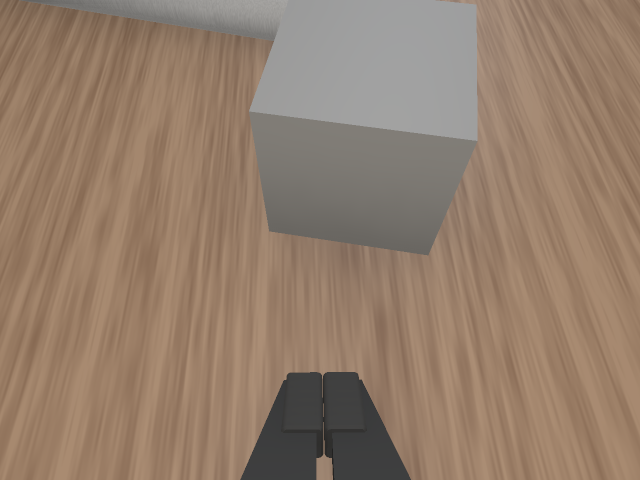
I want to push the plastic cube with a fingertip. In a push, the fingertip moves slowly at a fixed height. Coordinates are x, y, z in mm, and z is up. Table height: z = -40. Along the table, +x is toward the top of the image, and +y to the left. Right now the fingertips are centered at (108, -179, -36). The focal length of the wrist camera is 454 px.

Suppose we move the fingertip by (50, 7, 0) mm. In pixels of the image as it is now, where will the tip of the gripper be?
(298, 206)

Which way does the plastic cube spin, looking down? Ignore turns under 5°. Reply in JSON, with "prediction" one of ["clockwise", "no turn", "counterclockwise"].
{"prediction": "clockwise"}

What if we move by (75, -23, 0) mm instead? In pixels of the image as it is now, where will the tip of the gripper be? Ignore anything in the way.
(393, 143)

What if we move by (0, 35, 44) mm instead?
(84, 312)
